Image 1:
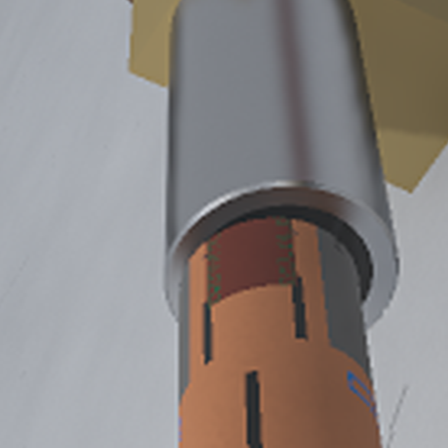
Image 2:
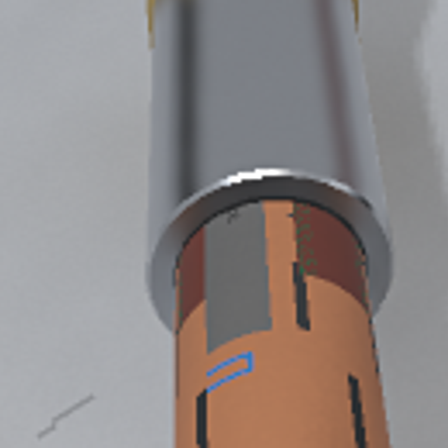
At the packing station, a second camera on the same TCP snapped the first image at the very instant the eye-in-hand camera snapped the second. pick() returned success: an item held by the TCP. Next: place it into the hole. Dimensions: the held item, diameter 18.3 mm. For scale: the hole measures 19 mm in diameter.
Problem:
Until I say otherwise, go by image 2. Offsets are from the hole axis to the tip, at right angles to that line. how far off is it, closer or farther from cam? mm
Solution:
closer, 2 mm
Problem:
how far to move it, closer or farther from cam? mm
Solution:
farther, 2 mm
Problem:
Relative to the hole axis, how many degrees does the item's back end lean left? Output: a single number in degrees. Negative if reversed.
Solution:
0
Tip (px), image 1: (269, 286)
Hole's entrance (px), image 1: (282, 278)
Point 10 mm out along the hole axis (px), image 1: (288, 353)
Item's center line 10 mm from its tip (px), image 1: (274, 362)
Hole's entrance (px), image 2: (271, 273)
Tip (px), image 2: (270, 274)
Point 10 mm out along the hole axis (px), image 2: (276, 354)
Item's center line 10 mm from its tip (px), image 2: (275, 355)
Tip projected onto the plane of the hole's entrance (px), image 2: (269, 260)
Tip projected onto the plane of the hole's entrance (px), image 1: (268, 273)
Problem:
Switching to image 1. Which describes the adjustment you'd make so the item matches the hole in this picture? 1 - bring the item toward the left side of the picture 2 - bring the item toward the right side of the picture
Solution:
2
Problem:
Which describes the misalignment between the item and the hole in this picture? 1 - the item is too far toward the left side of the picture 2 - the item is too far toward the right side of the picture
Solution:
1
